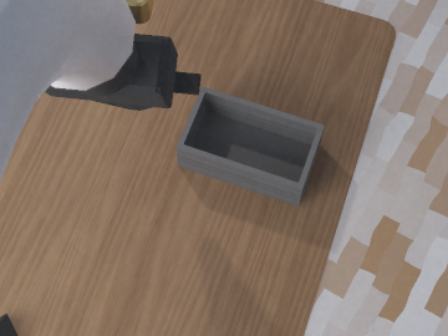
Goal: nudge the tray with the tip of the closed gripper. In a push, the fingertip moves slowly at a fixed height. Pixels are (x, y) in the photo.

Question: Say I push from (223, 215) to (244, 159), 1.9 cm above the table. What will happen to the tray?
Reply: It slides along with almost no turn.

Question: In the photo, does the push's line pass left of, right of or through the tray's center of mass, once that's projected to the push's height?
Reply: Through it

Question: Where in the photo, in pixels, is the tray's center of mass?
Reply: (249, 148)

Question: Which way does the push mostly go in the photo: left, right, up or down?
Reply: up
